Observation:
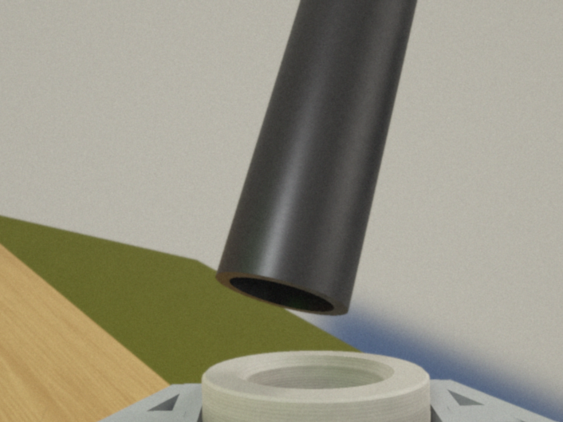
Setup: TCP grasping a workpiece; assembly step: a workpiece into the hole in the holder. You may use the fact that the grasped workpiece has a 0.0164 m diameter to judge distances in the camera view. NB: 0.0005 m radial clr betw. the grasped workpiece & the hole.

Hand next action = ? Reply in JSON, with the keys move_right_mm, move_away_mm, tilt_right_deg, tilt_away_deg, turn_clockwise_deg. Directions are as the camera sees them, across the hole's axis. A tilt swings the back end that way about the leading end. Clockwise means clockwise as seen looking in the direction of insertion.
{"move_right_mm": 3.9, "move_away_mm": 3.9, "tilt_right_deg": -15, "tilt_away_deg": -16, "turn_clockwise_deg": 0}
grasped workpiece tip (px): (281, 295)
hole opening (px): (314, 369)
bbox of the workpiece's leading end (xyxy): [215, 272, 348, 315]
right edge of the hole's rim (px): (383, 369)
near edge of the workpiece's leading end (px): (284, 280)
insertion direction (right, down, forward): [0.01, 1.00, -0.04]
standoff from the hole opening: 9.7 mm
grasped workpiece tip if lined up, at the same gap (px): (312, 293)
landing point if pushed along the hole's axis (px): (282, 376)
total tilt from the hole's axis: 21.5 deg
